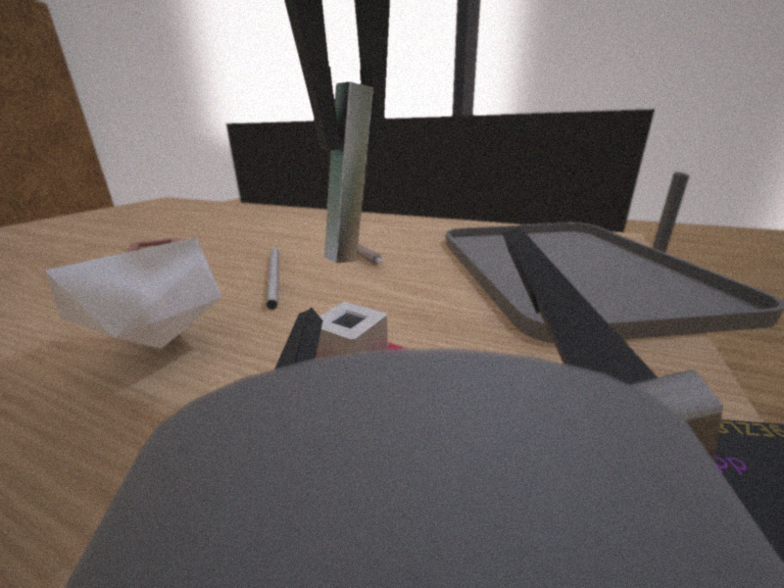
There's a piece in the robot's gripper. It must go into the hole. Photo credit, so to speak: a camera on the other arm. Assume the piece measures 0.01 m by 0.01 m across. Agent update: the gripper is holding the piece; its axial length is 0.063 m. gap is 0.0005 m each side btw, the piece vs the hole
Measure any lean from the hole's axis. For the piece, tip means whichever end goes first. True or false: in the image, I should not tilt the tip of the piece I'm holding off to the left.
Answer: True
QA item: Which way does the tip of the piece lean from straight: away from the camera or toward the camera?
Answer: The tip leans 3° toward the camera.
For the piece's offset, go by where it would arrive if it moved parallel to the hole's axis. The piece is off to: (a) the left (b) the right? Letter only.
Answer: a
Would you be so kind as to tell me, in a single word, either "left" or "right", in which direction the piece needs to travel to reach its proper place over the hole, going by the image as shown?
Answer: right
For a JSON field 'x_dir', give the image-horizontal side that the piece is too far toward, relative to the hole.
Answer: left
